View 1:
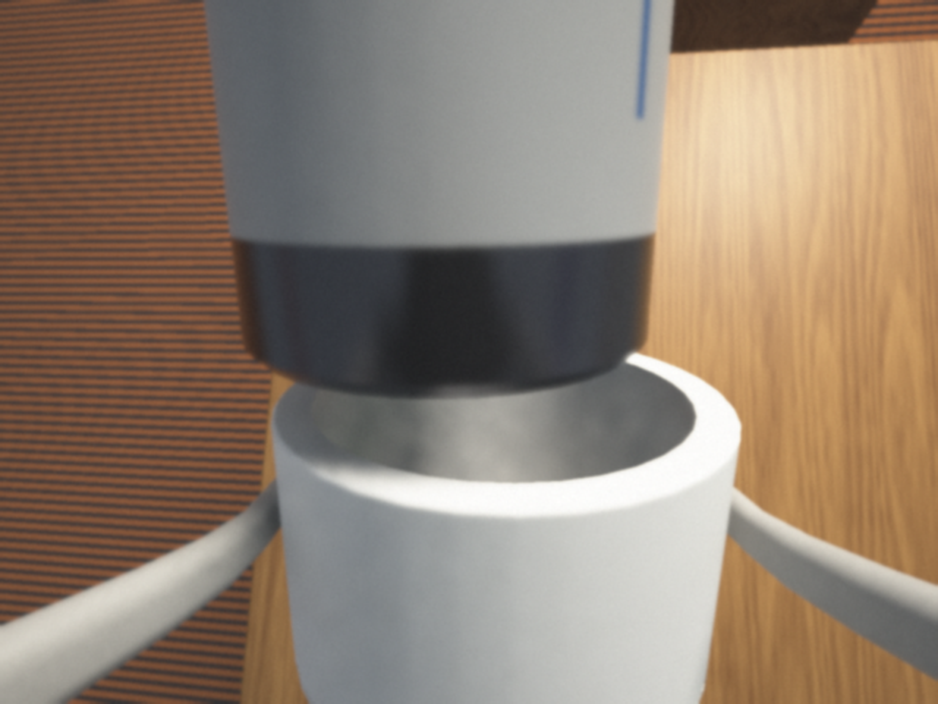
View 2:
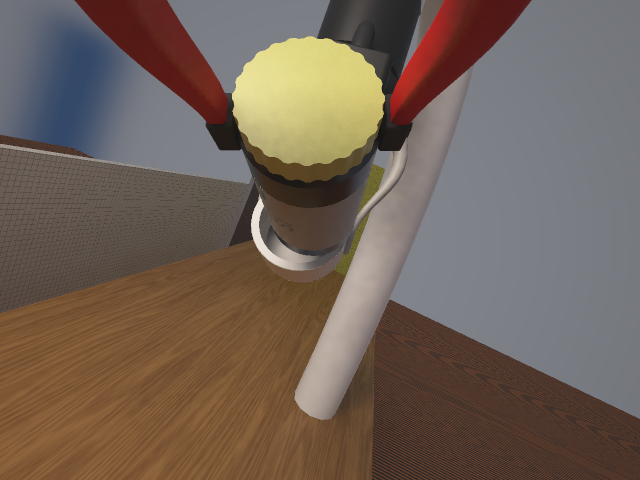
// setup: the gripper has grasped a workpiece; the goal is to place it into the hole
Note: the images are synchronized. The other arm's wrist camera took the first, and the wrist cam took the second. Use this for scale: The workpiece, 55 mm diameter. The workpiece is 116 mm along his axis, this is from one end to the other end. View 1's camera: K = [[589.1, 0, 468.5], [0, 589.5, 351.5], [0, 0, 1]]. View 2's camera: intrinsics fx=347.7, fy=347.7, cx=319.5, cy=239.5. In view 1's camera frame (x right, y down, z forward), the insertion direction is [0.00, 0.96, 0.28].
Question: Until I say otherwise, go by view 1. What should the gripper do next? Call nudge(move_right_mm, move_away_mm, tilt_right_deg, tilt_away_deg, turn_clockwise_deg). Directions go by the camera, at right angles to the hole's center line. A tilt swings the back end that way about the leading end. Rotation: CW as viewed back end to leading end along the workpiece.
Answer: nudge(8.0, 3.6, 0, -1, 0)
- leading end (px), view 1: (447, 339)
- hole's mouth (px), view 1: (501, 392)
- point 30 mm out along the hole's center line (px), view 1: (504, 190)
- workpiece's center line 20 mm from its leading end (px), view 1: (445, 195)
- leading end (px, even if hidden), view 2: (312, 216)
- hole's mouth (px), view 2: (300, 222)
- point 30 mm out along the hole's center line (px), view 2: (298, 205)
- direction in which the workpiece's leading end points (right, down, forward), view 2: [-0.01, 0.29, 0.96]
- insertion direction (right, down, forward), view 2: [-0.01, 0.31, 0.95]
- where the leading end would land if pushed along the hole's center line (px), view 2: (313, 221)
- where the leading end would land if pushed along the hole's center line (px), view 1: (448, 400)

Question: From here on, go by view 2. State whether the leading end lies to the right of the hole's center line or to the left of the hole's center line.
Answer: right

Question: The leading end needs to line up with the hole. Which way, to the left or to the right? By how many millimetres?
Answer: 9 mm left
